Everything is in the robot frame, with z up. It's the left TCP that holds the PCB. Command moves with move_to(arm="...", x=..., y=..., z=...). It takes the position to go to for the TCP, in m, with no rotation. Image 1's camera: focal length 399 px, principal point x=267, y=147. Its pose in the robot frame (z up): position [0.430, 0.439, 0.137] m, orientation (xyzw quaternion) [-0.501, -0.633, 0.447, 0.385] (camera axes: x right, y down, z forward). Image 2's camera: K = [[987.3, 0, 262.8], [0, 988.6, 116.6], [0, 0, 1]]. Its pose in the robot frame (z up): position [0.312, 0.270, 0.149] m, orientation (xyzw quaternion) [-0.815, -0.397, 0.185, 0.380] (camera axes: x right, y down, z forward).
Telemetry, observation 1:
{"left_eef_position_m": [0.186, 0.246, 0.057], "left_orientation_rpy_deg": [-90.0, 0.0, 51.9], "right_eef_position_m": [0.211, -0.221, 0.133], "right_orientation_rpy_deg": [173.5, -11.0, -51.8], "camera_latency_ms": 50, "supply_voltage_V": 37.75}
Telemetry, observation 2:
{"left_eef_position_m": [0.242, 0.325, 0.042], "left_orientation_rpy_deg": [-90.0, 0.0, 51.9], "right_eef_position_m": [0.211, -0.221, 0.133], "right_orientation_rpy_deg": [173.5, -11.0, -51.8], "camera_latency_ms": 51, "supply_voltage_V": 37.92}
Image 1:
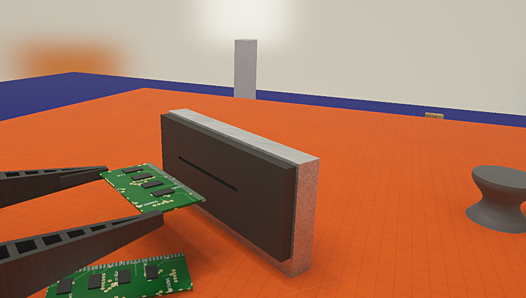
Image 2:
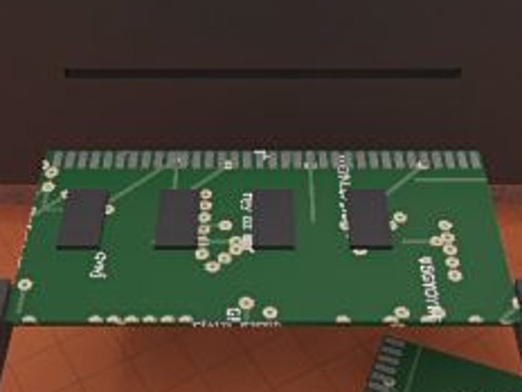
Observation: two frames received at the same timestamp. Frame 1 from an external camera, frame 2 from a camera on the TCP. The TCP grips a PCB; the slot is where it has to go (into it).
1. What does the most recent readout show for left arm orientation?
[-90.0, 0.0, 51.9]

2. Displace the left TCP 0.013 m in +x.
move_to(arm="left", x=0.255, y=0.325, z=0.042)

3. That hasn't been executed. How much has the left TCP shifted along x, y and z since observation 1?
[0.056, 0.079, -0.015]
